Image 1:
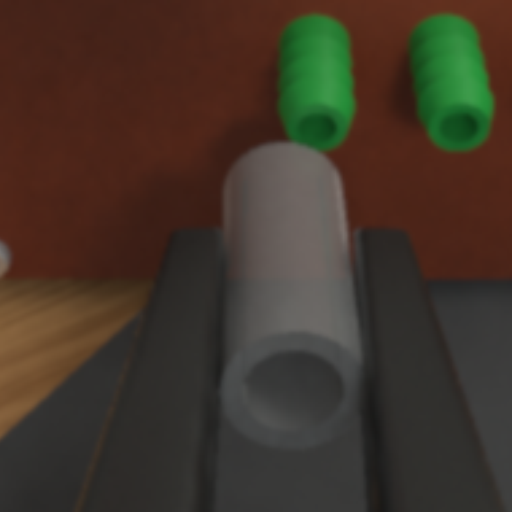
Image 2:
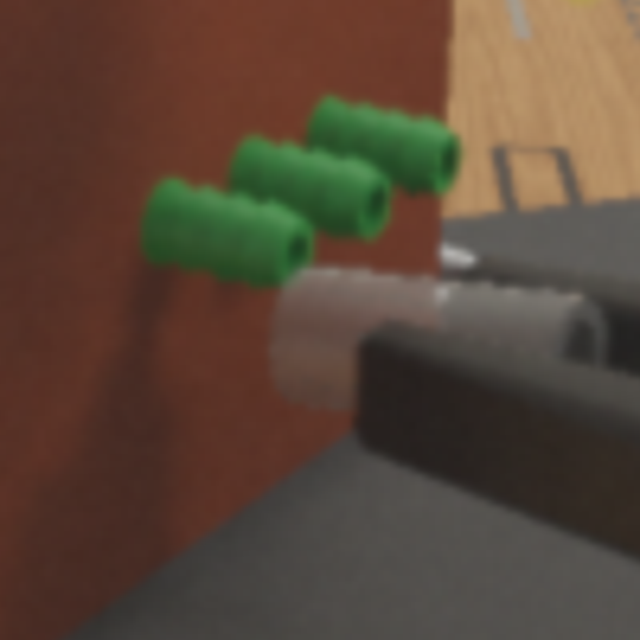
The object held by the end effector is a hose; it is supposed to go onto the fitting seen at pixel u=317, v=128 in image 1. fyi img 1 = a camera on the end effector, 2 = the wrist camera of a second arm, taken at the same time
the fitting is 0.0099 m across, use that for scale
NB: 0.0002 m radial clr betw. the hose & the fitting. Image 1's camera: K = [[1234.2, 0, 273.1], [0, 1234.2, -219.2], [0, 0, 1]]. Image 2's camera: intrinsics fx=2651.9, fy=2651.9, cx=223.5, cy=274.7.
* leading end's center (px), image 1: (282, 191)
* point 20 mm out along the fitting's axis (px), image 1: (321, 248)
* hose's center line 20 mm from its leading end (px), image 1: (288, 304)
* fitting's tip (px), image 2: (296, 254)
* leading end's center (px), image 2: (301, 335)
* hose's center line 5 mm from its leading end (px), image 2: (342, 340)
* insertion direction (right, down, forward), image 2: [-0.85, -0.22, 0.49]
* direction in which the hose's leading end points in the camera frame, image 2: [-0.86, -0.09, 0.50]
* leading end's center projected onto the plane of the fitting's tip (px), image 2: (273, 327)
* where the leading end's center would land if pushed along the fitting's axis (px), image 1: (282, 172)

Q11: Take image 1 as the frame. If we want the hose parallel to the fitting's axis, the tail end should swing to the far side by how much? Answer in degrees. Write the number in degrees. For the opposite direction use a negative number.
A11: 6.8

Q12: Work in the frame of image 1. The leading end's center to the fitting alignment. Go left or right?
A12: right

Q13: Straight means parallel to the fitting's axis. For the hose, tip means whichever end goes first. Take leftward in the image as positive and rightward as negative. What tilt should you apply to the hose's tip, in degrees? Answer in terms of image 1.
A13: -2.1°

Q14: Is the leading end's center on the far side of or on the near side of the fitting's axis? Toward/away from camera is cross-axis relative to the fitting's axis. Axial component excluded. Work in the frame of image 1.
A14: far side

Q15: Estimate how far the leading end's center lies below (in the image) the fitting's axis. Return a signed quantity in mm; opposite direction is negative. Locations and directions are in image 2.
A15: 8.4

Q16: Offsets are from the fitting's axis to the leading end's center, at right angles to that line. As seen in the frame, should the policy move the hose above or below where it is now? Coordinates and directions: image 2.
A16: Above

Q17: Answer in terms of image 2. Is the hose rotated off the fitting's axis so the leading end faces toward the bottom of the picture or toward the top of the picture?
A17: down

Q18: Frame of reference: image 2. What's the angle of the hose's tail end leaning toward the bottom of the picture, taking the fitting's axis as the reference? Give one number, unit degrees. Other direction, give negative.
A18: -7.0
